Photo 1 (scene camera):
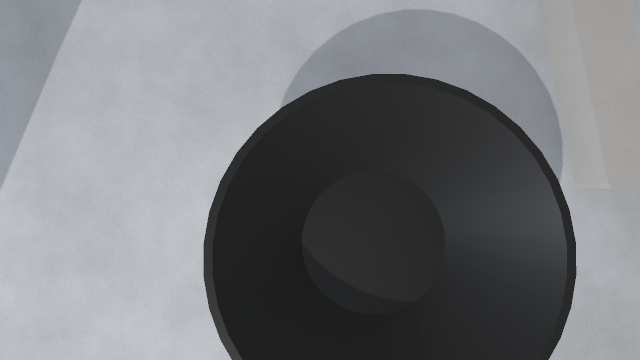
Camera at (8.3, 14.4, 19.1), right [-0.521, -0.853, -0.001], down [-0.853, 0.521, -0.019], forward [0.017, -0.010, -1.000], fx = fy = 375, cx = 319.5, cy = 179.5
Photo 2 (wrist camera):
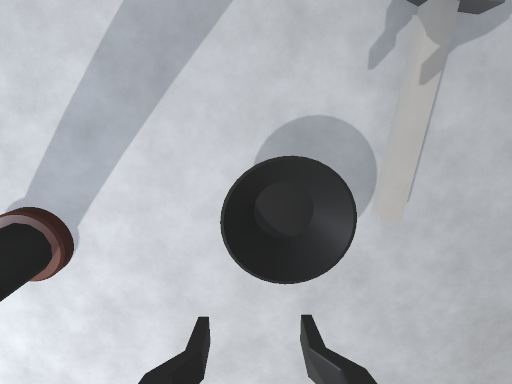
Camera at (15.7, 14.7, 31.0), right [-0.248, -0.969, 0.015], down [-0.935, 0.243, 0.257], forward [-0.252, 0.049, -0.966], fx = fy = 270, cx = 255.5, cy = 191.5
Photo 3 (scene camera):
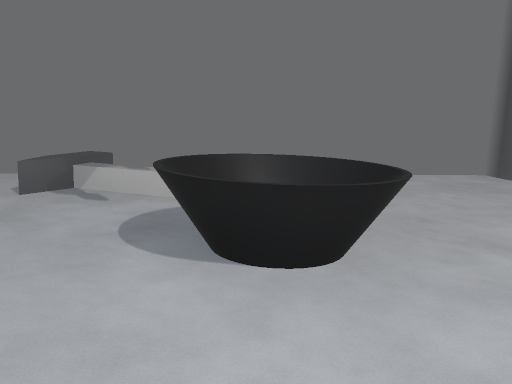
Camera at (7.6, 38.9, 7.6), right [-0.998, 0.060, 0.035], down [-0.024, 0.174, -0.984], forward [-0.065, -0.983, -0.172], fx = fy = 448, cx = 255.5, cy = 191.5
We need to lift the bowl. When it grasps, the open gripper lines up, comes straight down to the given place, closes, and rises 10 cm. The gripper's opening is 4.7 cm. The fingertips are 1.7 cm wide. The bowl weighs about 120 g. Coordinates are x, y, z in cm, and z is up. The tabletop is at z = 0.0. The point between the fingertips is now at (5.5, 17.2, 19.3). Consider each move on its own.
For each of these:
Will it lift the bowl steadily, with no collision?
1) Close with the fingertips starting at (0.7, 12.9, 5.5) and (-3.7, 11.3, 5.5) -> No
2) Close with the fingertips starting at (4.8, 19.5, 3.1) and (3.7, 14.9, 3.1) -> No
